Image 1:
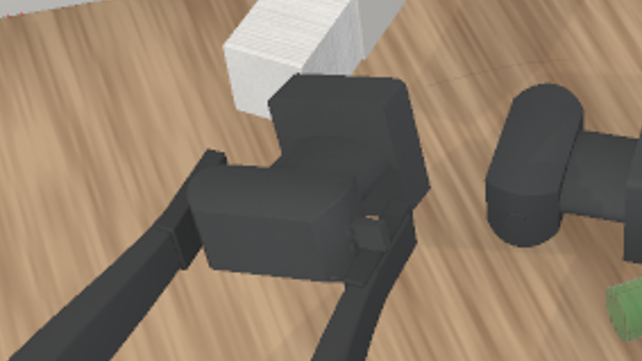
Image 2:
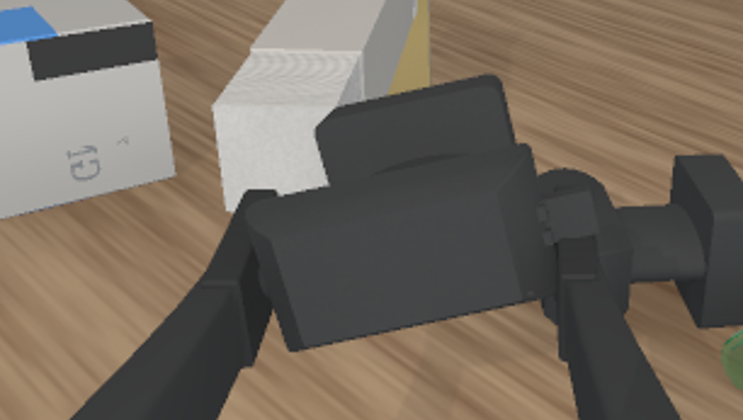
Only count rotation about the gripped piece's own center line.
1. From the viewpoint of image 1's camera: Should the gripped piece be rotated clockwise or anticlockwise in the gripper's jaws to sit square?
clockwise

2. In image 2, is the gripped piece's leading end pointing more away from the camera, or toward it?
away

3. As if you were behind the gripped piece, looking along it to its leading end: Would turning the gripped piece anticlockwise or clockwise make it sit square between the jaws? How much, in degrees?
12° clockwise
